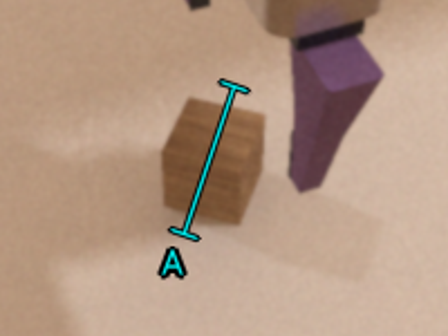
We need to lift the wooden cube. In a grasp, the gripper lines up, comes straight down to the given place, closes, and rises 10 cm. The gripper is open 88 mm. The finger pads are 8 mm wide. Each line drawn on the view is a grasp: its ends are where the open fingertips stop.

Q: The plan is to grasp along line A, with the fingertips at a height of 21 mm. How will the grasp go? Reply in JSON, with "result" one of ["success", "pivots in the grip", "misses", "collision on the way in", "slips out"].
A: {"result": "success"}
